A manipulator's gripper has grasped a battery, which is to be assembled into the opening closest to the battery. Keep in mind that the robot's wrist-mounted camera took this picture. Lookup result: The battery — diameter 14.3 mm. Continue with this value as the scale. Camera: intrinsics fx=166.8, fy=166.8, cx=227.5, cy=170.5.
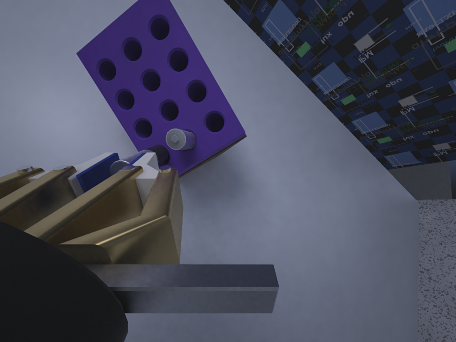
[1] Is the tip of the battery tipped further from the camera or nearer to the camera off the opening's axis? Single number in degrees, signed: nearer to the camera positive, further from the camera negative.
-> -5

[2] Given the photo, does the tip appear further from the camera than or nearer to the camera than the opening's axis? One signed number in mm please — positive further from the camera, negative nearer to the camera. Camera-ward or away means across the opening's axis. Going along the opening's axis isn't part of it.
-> -1.3

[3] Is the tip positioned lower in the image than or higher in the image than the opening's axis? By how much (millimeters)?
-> higher, 3.2 mm

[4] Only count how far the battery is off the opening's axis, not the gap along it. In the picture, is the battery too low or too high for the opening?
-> It's too high in the picture.

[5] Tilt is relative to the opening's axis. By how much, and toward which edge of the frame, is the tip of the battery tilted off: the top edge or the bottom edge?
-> 11° toward the top edge

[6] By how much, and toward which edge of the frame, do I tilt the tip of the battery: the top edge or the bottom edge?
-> 11° toward the bottom edge
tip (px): [159, 153]
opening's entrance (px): [160, 157]
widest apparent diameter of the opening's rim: 18 px
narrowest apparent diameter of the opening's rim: 17 px
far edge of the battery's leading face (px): [151, 154]
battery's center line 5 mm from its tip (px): [157, 154]
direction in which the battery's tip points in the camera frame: [0.00, -0.32, 0.95]
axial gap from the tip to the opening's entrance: 2.4 mm
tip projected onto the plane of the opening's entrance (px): [161, 153]
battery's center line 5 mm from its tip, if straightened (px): [156, 153]
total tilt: 12°
